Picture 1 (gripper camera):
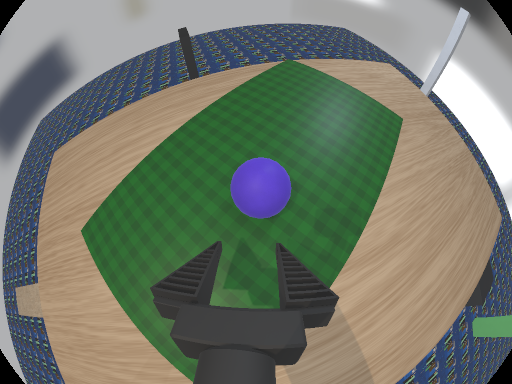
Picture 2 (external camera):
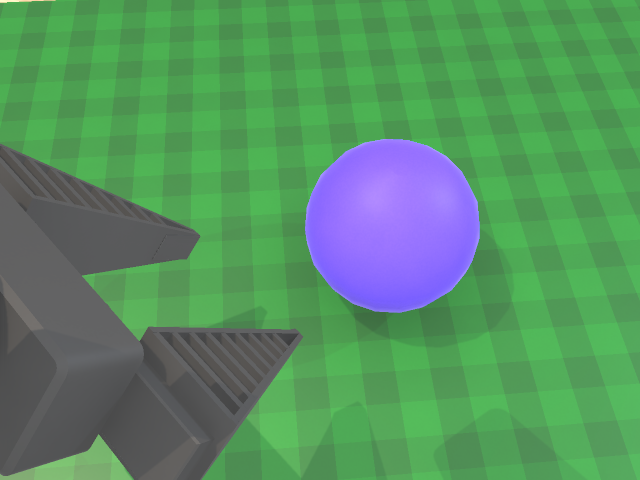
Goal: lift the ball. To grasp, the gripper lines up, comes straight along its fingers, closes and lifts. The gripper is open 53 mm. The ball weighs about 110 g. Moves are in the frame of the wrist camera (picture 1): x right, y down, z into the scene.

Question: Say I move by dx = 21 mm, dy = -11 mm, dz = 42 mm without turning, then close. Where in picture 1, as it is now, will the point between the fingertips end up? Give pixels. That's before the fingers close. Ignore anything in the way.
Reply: (267, 227)

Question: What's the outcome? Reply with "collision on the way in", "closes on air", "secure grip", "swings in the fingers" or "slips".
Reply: closes on air

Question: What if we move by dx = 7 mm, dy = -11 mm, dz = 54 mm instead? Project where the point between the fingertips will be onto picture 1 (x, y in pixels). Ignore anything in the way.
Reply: (255, 226)

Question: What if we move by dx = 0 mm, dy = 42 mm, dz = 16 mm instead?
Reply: (249, 278)
